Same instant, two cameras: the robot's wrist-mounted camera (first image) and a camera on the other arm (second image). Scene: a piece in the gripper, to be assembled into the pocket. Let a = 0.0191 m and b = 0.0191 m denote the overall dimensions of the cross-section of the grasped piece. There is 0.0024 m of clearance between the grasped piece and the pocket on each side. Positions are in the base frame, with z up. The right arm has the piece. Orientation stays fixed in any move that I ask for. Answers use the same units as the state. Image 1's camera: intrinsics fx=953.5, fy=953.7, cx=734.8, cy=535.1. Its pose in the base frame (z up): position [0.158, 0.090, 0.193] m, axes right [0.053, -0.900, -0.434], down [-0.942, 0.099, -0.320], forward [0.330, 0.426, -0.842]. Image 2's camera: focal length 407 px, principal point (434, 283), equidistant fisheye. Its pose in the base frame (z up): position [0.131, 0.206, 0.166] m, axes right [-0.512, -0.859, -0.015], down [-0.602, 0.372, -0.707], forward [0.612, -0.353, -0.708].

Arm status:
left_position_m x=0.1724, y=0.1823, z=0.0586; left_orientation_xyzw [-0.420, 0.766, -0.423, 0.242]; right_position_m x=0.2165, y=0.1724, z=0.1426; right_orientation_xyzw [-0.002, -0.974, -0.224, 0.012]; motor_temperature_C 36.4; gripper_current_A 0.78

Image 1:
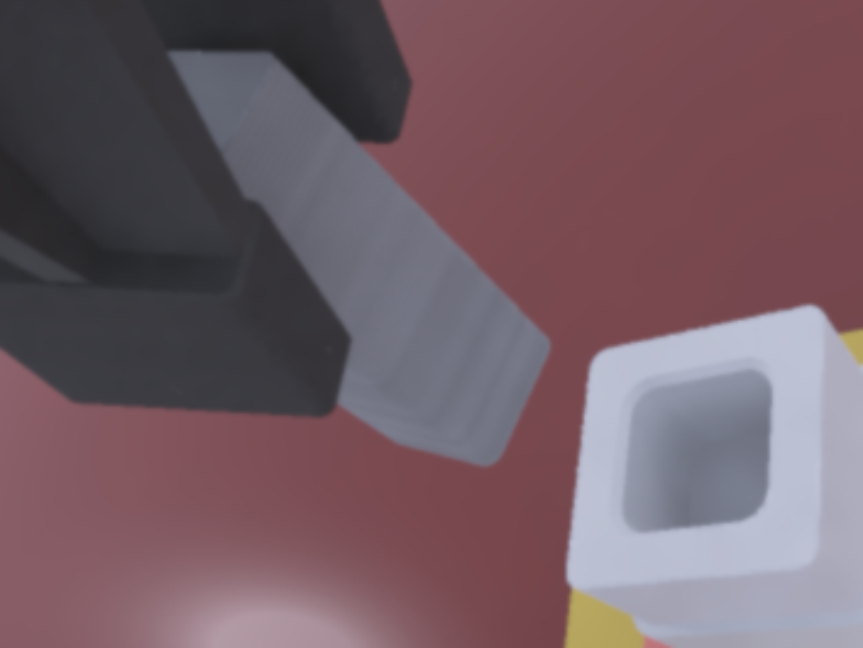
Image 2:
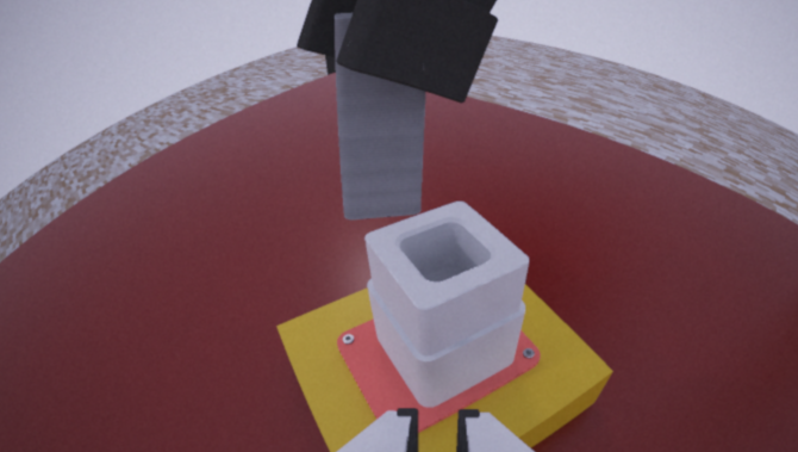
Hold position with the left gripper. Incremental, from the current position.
x=0.0000, y=0.0000, z=0.0000
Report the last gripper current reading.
0.78 A
